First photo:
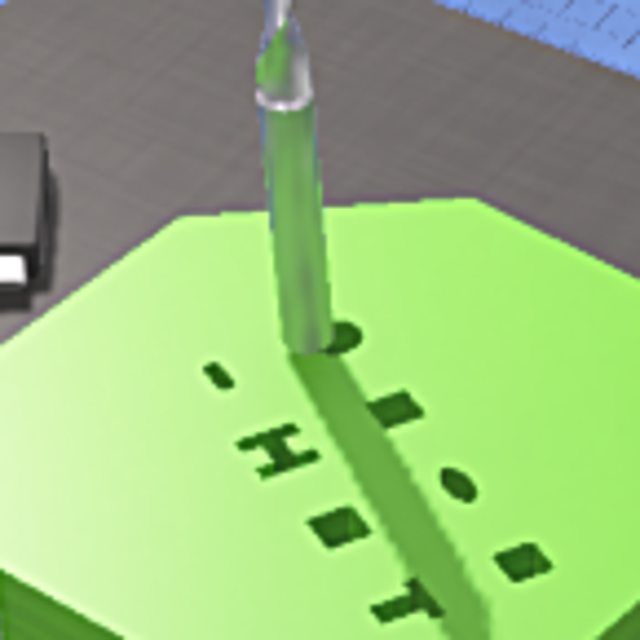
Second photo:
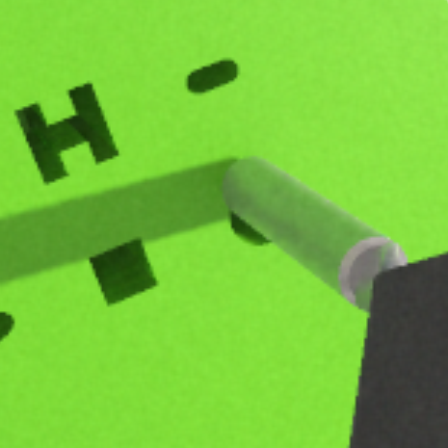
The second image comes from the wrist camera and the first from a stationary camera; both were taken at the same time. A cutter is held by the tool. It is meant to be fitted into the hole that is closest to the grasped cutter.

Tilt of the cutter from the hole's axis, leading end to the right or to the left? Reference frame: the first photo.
Right

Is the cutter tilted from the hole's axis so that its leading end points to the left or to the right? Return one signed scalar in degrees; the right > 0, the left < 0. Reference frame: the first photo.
2
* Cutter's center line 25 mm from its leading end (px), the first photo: (293, 186)
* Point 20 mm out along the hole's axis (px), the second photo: (318, 263)
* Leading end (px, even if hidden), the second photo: (249, 185)

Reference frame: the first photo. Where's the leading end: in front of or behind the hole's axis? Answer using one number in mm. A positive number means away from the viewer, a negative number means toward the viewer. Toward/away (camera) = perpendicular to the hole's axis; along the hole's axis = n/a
-2
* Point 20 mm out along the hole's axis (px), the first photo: (330, 214)
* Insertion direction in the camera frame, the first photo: [-0.01, 0.65, 0.76]
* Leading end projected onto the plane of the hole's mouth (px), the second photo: (246, 183)
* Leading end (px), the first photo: (308, 340)
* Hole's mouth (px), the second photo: (260, 214)

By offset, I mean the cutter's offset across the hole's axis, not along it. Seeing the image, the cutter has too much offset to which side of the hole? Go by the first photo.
The left
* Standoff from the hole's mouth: 1 mm
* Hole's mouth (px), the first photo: (334, 336)
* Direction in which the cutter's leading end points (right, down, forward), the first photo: [0.03, 0.64, 0.77]
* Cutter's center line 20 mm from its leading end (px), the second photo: (306, 226)
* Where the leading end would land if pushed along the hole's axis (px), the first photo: (308, 347)

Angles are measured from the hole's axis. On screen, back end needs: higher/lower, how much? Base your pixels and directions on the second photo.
Lower, 2°

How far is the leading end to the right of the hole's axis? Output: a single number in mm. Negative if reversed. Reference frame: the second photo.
-1
